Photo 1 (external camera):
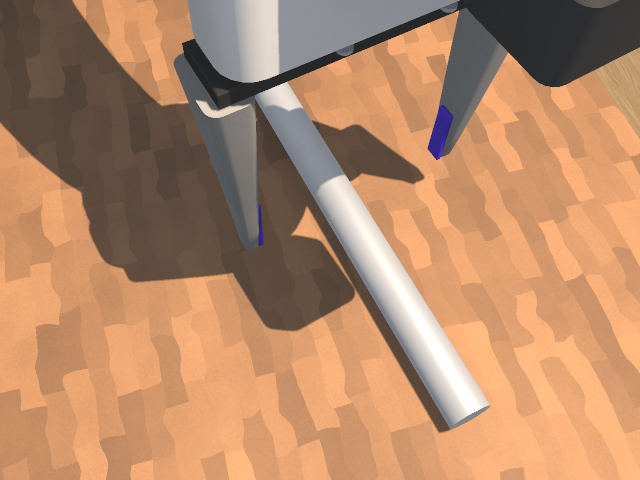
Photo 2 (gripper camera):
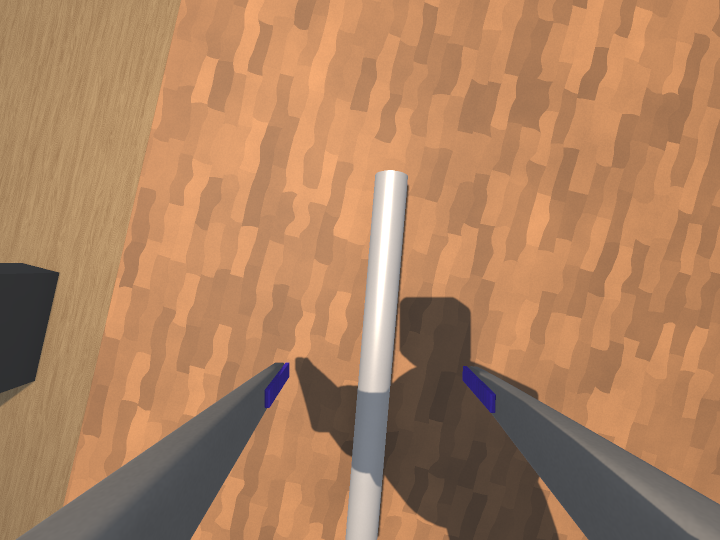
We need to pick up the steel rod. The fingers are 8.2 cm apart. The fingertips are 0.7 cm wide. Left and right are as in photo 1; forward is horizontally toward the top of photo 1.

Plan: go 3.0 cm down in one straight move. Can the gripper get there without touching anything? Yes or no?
No
